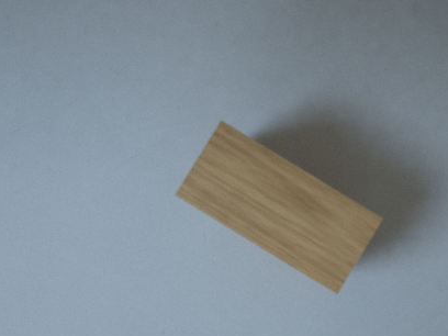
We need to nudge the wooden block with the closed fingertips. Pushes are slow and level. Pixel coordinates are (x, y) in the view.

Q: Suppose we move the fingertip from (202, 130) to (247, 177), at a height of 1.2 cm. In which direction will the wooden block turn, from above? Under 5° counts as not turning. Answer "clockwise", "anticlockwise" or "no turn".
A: no turn
